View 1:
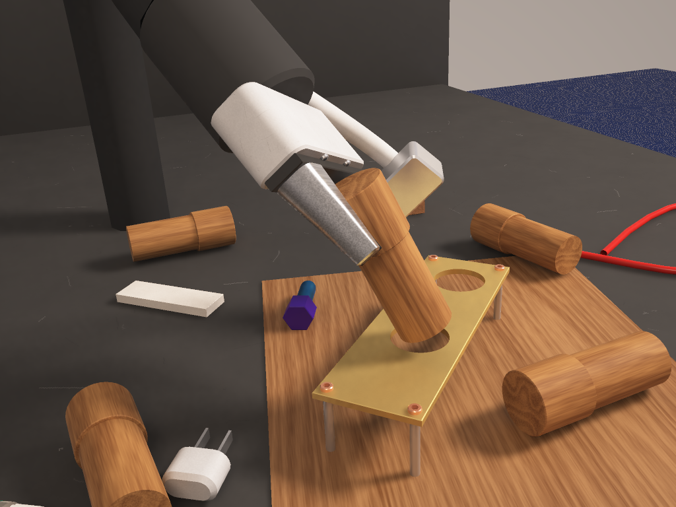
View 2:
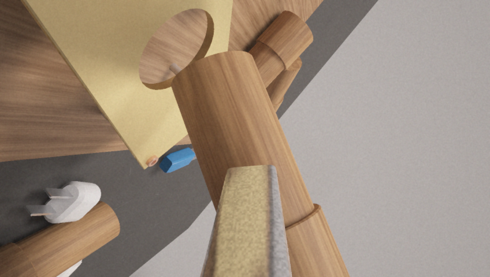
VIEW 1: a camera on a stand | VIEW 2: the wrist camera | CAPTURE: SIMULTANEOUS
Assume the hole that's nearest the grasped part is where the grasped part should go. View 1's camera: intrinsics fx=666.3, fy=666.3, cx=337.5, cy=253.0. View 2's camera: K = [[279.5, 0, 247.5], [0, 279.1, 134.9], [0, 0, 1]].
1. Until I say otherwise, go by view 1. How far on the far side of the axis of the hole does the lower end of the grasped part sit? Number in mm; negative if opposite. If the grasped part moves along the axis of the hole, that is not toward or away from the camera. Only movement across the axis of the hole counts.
-6.1

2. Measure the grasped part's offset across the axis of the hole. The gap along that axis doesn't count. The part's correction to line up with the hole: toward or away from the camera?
Away

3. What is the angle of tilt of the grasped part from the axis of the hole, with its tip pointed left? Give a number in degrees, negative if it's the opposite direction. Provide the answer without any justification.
-25

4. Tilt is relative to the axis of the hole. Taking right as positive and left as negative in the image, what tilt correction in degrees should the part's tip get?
-25°

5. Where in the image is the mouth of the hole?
(419, 336)

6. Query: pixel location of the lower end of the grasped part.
(425, 323)

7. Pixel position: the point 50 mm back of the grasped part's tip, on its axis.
(383, 249)

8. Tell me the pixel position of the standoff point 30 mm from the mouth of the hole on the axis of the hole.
(419, 288)

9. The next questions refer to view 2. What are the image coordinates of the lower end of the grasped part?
(213, 74)

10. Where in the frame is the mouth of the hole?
(179, 52)

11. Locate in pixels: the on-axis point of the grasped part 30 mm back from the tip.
(243, 152)

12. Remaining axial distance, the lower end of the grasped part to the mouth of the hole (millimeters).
11.9 mm

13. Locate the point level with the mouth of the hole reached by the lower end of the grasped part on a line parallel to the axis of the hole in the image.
(190, 54)

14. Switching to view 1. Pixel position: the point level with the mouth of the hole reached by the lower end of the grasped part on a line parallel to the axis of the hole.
(425, 342)

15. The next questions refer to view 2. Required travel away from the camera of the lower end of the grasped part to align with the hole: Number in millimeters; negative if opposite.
-6.5

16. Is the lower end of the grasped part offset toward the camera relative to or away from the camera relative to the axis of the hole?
away
